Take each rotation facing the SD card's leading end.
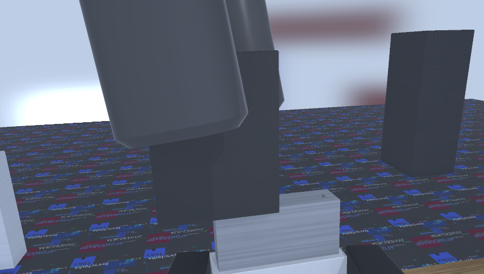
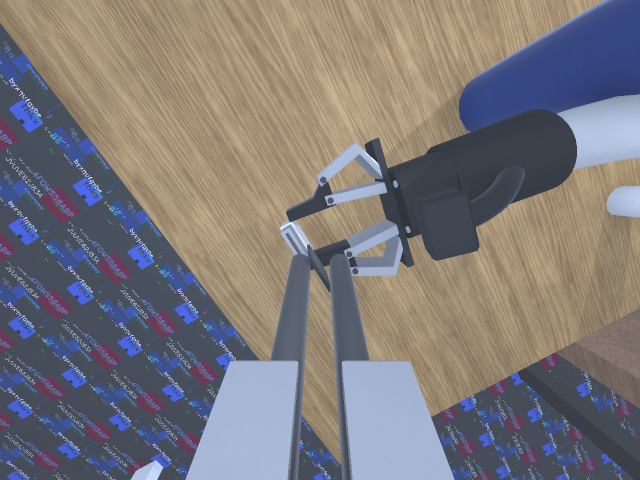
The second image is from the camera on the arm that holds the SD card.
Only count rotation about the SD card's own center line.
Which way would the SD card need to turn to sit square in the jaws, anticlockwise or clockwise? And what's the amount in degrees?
Anticlockwise, 30 degrees
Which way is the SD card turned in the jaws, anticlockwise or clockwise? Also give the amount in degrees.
Clockwise, 30 degrees
